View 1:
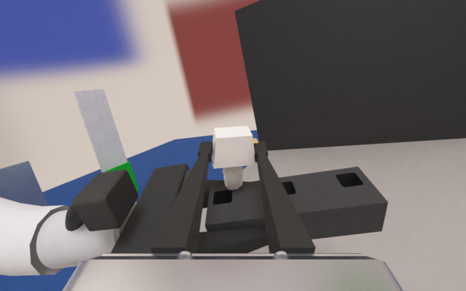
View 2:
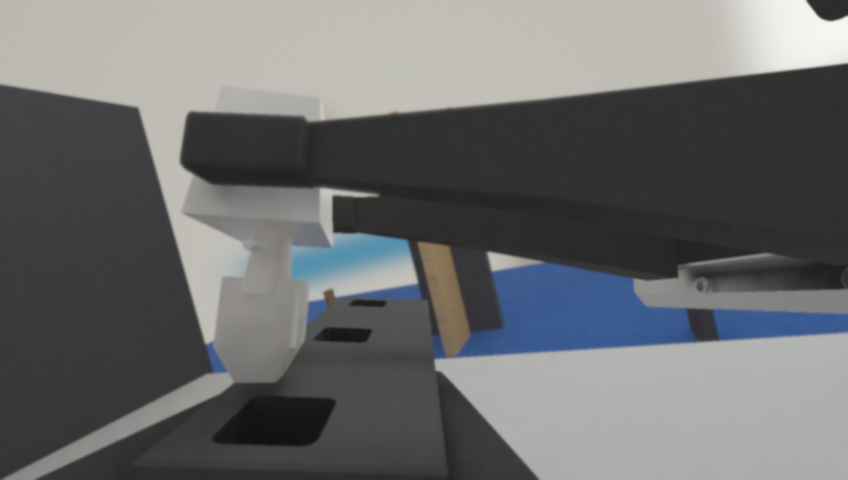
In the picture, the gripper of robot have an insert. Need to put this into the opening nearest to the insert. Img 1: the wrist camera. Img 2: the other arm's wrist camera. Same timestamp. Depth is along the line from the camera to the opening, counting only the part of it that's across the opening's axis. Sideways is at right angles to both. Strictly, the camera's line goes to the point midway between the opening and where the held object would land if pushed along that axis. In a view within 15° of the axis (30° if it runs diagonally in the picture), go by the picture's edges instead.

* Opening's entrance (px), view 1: (222, 196)
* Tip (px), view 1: (232, 186)
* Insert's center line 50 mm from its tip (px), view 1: (232, 136)
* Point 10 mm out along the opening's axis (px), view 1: (220, 187)
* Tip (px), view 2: (259, 377)
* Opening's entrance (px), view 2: (280, 417)
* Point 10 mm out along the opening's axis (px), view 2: (282, 360)
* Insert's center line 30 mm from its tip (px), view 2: (275, 229)
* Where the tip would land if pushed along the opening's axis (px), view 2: (259, 392)
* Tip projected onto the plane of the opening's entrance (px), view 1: (233, 189)
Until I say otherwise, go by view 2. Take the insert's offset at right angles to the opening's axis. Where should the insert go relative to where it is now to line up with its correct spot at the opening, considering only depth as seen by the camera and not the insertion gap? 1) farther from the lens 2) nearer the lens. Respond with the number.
2
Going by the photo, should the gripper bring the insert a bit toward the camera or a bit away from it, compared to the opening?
A bit toward the camera, 11.5 mm.
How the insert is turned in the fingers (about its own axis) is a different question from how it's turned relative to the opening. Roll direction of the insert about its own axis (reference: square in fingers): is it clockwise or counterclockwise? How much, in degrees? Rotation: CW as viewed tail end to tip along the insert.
Counterclockwise, 9 degrees
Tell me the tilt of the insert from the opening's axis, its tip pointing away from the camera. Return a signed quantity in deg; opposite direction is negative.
-10
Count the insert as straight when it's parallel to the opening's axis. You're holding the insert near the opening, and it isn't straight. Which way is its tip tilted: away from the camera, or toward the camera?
toward
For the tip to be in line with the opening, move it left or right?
Right
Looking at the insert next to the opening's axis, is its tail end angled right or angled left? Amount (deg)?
Right, 4 degrees
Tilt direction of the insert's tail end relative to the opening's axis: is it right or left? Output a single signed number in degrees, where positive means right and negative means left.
4
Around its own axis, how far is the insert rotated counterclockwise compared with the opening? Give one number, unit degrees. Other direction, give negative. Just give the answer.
9
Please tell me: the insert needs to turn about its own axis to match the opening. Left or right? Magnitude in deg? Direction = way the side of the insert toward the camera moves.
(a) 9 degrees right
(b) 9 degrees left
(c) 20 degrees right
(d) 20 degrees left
b
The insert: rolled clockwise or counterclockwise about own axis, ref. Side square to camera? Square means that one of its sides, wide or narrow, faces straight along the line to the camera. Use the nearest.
Clockwise
